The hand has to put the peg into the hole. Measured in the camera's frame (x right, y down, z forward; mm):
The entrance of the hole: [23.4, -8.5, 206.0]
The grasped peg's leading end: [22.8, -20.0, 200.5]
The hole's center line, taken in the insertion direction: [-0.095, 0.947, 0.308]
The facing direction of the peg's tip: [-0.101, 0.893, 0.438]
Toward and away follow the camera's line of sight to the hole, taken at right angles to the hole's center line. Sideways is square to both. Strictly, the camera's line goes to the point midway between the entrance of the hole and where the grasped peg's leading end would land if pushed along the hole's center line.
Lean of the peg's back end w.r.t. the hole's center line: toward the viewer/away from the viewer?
Toward

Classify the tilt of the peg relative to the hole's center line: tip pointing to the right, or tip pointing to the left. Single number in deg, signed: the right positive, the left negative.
-2

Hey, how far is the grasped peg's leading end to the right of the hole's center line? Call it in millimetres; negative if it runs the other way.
-1

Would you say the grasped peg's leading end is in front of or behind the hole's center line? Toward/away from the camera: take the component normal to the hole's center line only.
In front
